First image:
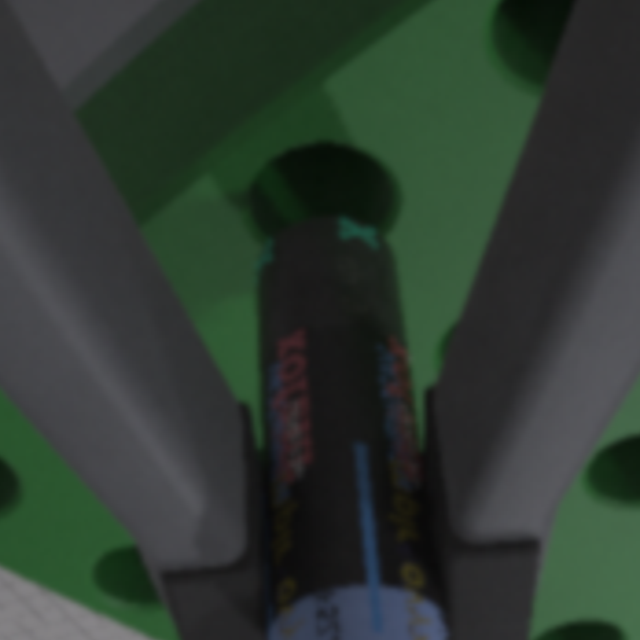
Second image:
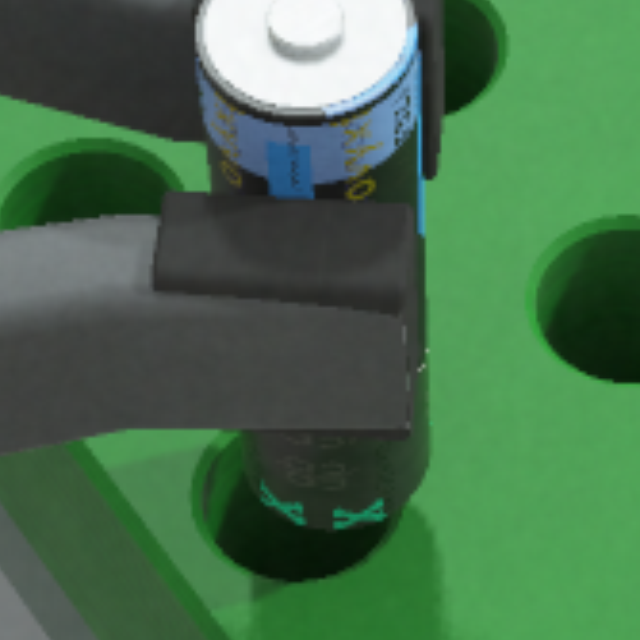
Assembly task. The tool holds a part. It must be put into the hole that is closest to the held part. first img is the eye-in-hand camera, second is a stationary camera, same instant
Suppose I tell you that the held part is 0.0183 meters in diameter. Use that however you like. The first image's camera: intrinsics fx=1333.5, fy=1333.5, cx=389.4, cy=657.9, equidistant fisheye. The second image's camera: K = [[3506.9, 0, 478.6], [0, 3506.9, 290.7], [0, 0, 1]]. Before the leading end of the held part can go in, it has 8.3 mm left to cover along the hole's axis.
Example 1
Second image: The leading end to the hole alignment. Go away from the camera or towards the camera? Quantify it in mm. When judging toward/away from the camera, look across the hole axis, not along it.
0.8 mm away
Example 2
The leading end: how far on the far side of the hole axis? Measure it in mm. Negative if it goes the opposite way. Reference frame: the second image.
-0.8
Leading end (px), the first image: [326, 269]
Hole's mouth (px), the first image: [321, 204]
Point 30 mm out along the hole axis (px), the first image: [335, 368]
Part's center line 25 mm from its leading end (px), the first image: [338, 412]
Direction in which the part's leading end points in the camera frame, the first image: [-0.09, -0.86, 0.51]
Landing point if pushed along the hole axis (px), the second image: [339, 495]
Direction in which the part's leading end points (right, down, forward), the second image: [0.01, 0.57, 0.82]
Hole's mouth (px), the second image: [298, 491]
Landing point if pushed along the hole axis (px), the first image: [322, 227]
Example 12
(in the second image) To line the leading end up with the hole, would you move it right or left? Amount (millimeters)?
4.1 mm left
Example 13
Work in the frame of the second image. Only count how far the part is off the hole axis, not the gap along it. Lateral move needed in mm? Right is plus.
-4.1 mm
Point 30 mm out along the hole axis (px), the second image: [282, 321]
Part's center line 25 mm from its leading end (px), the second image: [325, 304]
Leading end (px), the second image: [336, 450]
